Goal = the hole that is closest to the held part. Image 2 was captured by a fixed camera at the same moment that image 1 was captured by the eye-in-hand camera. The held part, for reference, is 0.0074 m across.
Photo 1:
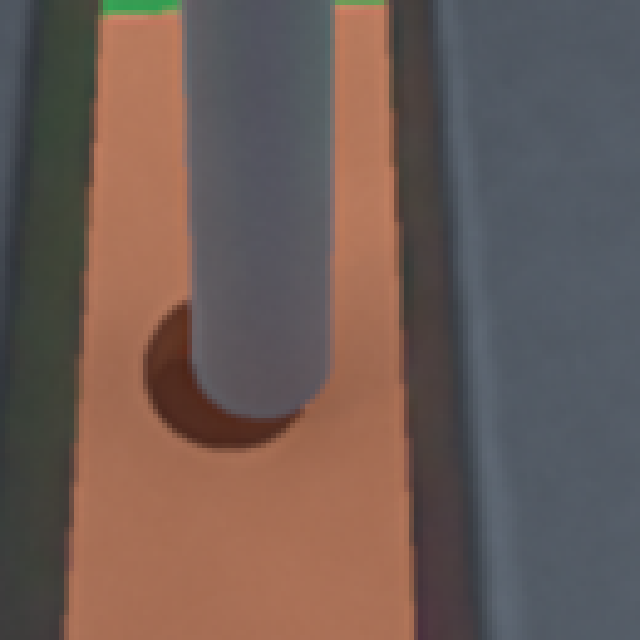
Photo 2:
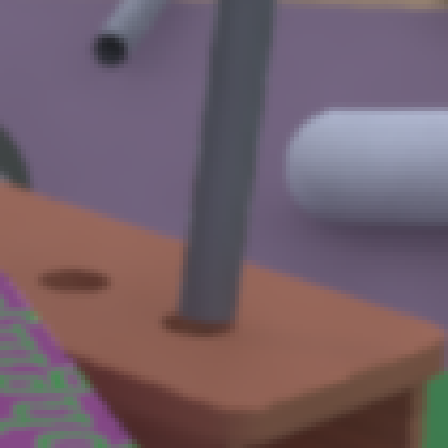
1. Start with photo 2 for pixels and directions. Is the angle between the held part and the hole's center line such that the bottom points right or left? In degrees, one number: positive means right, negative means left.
-4

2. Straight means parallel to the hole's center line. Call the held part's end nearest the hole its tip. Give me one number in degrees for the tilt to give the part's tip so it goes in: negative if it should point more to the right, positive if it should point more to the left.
-4°

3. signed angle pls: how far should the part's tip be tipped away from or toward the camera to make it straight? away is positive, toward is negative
+5°

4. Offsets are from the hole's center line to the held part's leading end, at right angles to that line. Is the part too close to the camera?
Yes.

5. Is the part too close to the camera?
Yes.
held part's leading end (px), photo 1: (262, 356)
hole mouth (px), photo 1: (229, 367)
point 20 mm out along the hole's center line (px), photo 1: (225, 155)
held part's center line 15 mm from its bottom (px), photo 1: (260, 167)
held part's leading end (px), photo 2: (206, 314)
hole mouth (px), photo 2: (198, 323)
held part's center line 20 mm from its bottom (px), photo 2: (227, 155)
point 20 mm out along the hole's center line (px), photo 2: (205, 168)
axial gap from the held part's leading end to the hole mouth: 1.8 mm
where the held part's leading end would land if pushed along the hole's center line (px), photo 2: (206, 328)
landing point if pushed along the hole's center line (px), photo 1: (262, 374)

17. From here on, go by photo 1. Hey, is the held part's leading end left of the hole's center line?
no

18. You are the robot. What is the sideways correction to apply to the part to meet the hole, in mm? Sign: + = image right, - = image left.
-1.8 mm

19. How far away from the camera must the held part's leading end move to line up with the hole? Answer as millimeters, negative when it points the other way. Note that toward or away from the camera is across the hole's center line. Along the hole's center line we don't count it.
+0.4

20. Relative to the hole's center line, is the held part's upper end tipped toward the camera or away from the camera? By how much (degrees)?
7 degrees away

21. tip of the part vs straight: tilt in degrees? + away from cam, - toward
-7°
